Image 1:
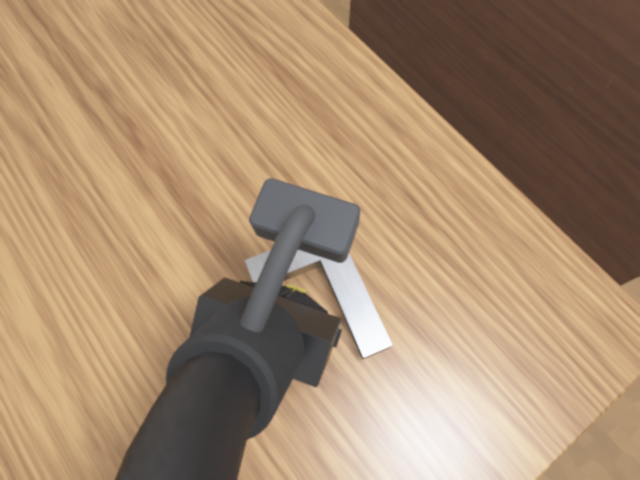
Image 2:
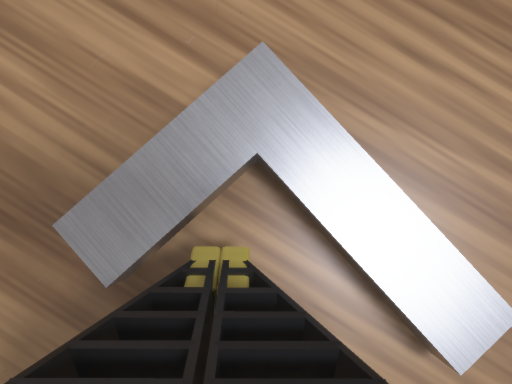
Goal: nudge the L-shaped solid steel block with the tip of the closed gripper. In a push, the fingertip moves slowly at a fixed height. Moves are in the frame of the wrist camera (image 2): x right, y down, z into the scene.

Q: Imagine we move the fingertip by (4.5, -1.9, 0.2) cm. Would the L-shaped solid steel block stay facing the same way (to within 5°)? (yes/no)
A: no
